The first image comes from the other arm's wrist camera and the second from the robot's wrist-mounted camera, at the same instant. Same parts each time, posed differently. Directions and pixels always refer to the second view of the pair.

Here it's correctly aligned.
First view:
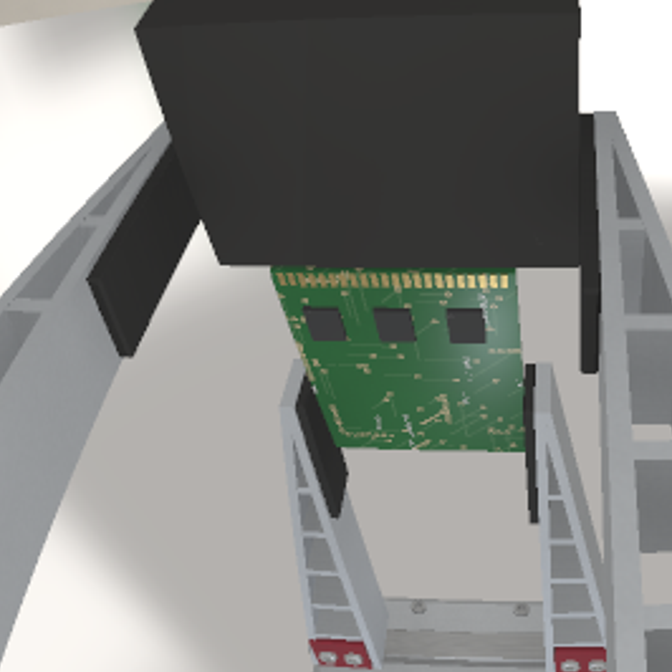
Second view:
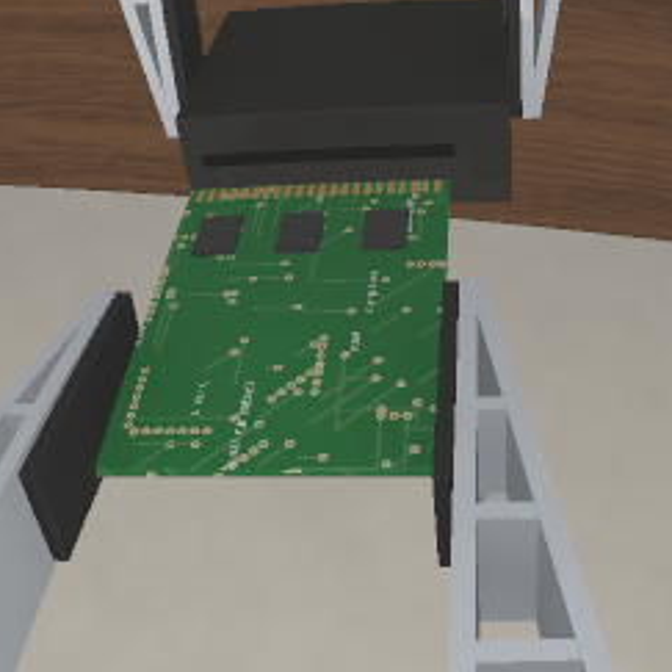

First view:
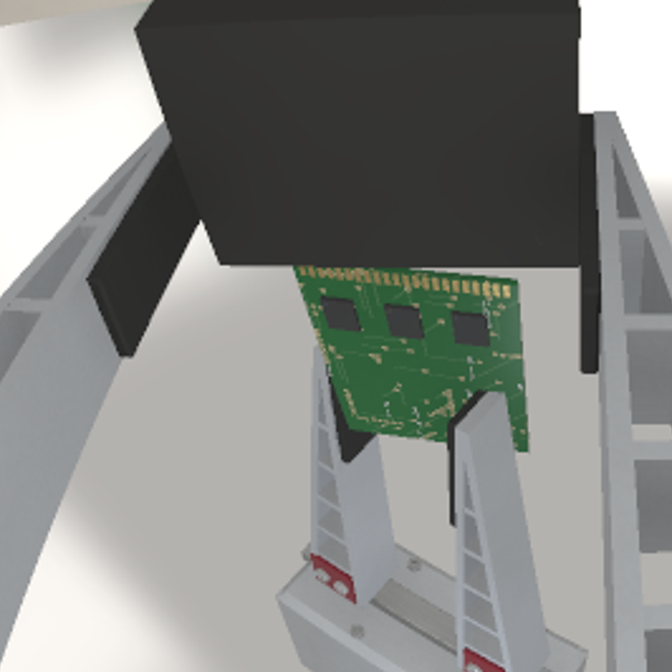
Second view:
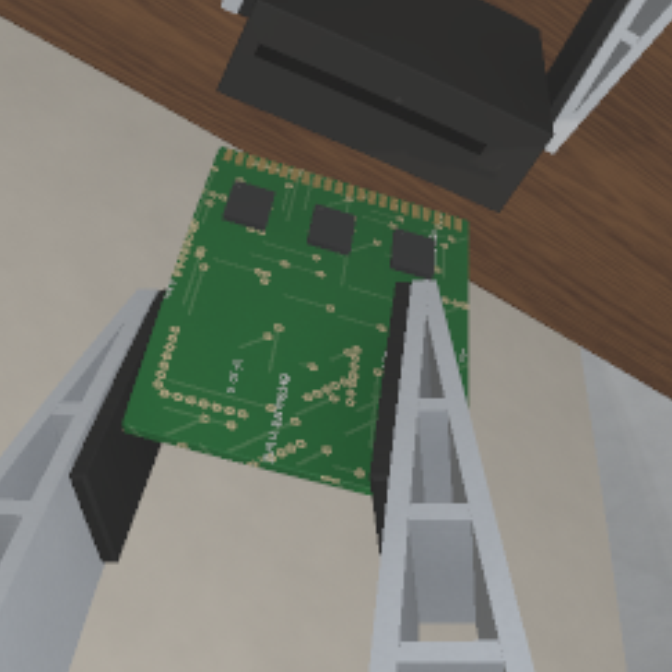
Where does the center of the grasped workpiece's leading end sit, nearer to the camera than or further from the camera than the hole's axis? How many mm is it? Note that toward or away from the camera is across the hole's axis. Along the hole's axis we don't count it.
Further, 7 mm
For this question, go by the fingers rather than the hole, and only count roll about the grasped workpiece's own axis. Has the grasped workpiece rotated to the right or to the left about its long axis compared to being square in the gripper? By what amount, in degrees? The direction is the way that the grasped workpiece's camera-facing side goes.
Right, 23°
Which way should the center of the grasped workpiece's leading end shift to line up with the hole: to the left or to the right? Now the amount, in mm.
Right, 2 mm
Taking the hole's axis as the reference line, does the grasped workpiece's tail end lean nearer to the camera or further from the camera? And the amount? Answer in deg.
0°

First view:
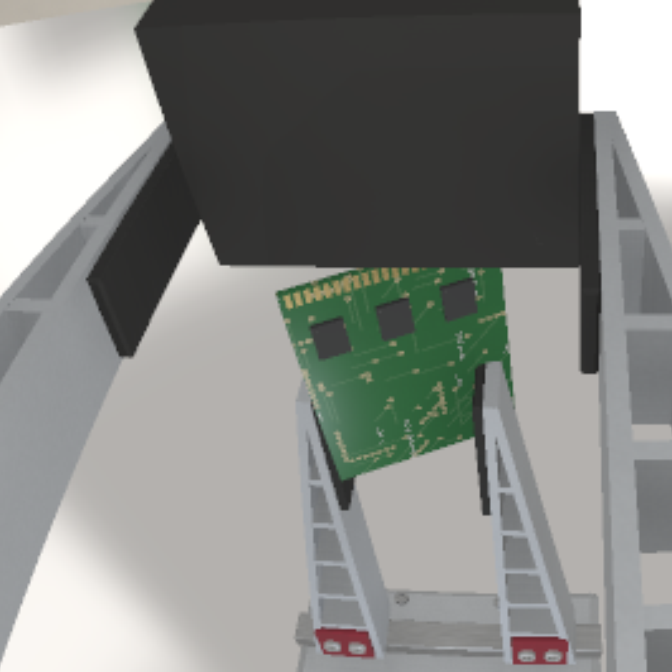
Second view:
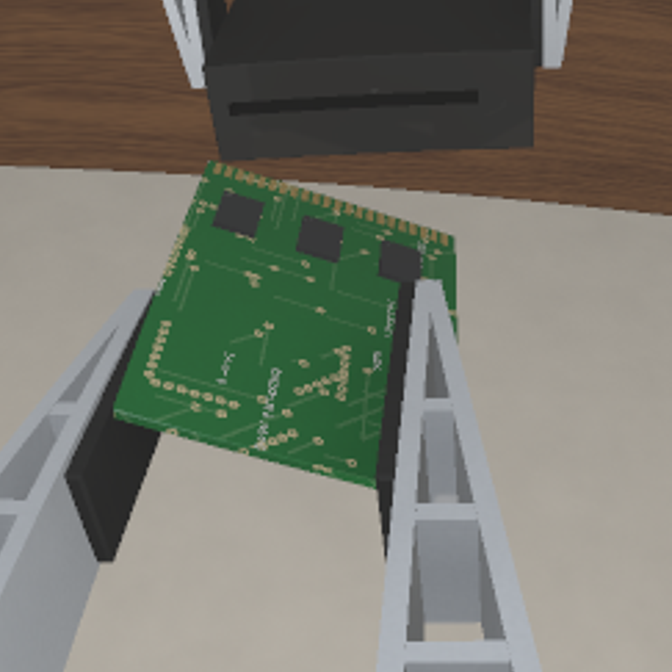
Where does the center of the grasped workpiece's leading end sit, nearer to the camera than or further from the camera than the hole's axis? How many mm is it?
Further, 10 mm
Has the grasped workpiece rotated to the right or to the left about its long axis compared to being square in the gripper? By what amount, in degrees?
Right, 24°
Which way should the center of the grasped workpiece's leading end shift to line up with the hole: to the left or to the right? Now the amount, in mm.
0 mm
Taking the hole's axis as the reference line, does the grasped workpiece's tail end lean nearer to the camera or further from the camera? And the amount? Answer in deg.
Nearer, 5°

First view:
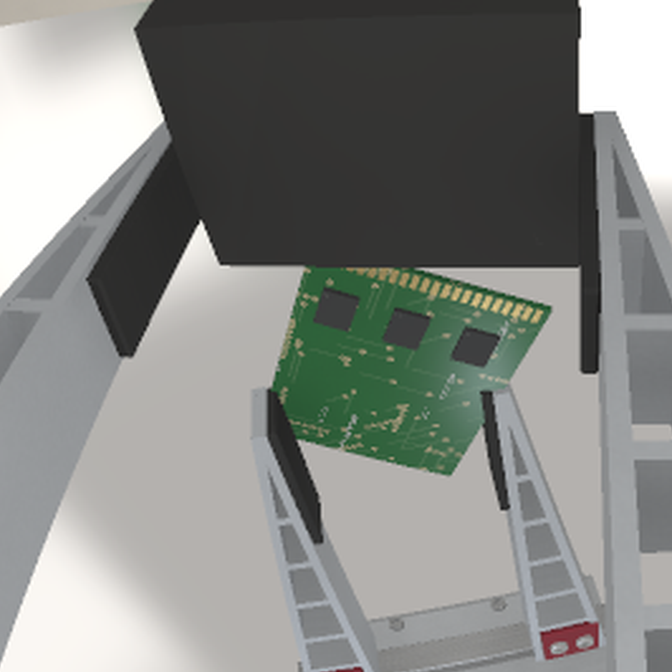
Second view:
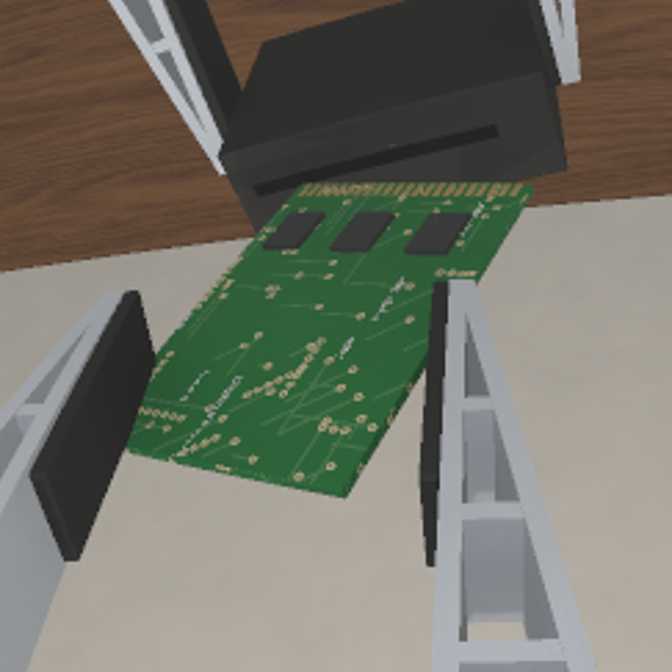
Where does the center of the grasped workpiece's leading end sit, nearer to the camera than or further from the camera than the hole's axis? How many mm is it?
Nearer, 4 mm
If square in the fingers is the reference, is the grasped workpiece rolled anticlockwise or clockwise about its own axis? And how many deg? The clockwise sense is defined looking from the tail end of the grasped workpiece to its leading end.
Anticlockwise, 15°
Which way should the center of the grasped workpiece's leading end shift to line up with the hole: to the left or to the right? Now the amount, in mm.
Left, 7 mm
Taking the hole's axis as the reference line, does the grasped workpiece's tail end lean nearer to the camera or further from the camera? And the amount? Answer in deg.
Further, 7°

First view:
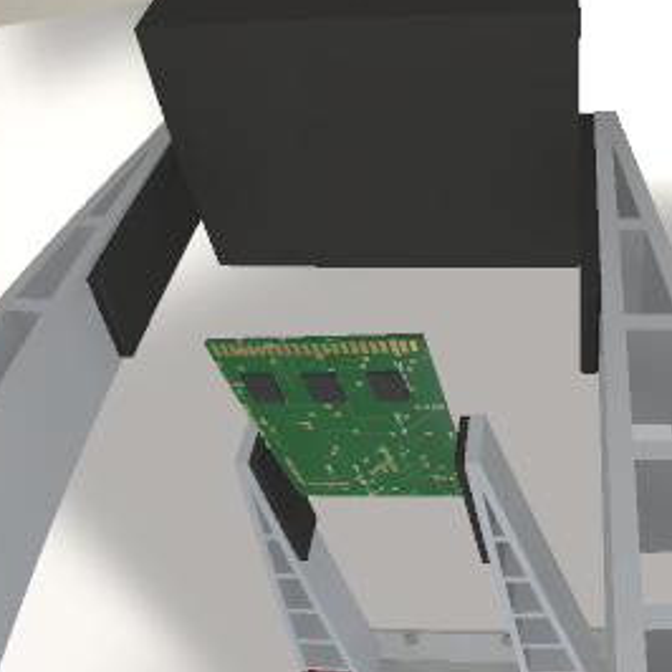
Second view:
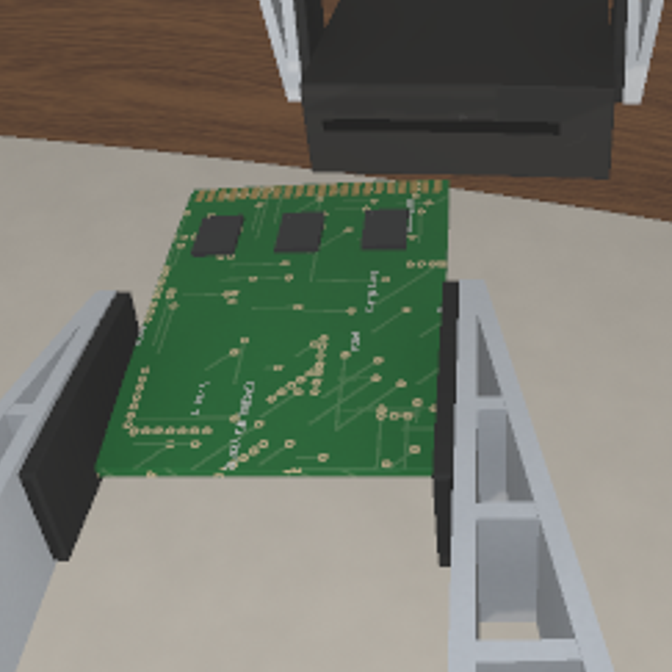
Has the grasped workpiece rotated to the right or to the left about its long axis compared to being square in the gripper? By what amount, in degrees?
0°
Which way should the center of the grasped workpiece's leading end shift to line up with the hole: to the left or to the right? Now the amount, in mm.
Right, 19 mm
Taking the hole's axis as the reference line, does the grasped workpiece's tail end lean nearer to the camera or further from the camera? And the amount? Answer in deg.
Nearer, 2°

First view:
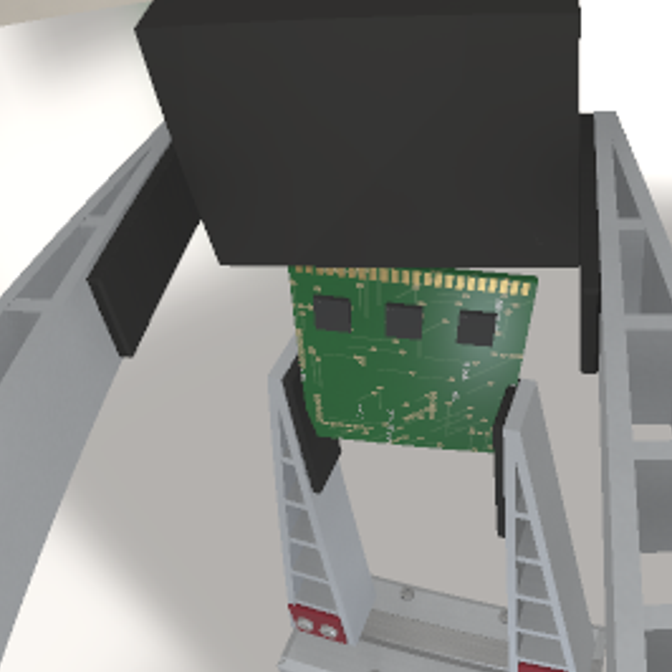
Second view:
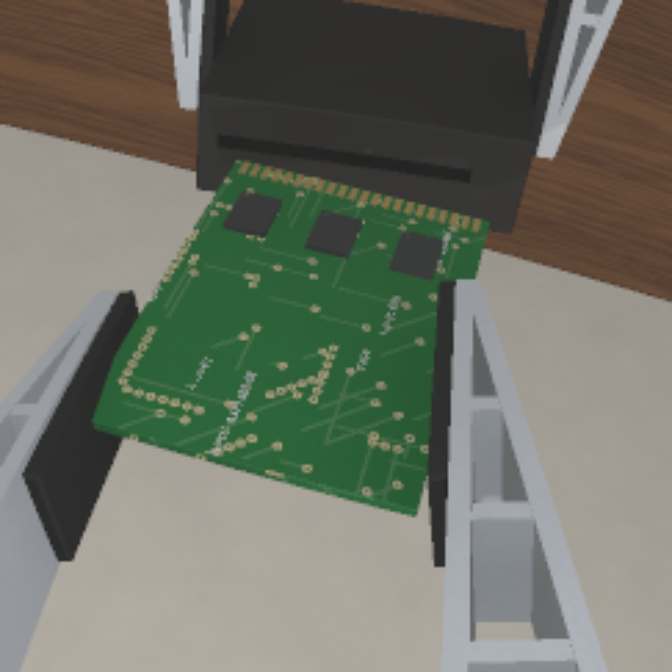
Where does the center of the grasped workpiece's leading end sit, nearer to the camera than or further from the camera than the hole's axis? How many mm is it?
0 mm
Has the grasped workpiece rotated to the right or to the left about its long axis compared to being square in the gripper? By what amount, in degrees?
Right, 13°
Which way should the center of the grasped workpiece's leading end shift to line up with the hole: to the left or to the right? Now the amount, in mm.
Left, 4 mm
